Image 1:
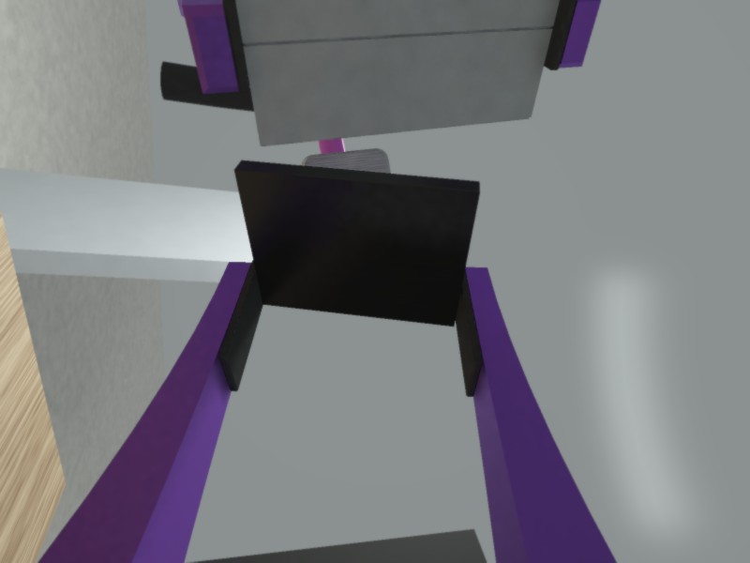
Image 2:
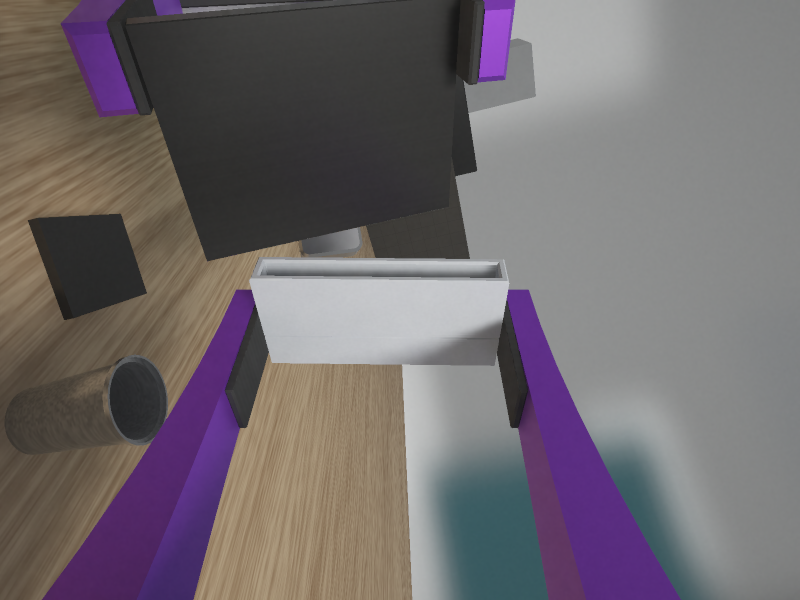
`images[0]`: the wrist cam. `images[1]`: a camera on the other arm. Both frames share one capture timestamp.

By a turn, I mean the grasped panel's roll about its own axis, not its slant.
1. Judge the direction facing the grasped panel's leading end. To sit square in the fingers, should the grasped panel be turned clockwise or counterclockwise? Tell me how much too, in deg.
7° counterclockwise
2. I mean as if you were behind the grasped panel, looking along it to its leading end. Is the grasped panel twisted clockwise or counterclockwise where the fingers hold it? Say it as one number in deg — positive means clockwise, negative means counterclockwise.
-7
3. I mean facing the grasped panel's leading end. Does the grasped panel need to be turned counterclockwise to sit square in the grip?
yes
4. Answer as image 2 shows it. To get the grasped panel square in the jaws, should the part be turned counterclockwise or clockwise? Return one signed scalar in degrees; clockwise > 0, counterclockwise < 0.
+7
